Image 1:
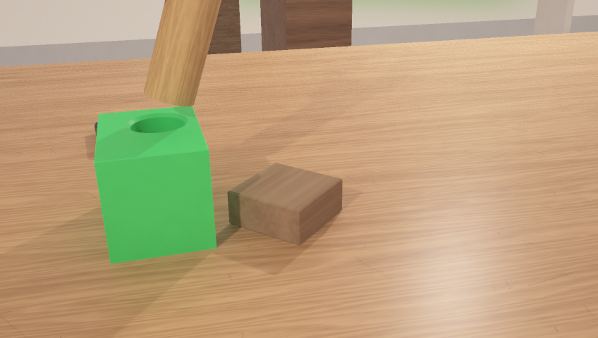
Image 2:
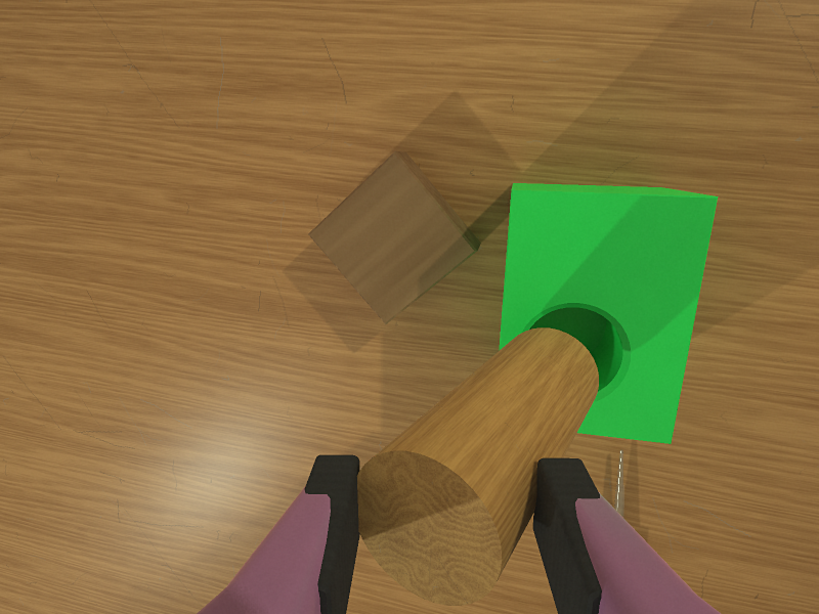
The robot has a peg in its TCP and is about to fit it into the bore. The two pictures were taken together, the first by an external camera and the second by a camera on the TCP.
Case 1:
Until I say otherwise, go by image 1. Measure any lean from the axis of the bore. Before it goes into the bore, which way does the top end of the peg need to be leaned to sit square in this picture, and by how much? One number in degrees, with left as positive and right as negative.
19°
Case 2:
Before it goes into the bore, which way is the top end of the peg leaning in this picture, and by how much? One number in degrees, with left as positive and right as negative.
-19°
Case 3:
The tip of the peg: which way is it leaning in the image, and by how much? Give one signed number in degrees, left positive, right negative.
19°
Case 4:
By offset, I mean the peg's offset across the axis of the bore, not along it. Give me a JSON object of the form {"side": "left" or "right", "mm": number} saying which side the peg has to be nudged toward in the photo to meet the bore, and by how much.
{"side": "left", "mm": 8.3}
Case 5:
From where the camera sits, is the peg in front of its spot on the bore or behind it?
behind
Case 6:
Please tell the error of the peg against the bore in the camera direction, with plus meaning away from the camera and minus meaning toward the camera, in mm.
+2.0 mm
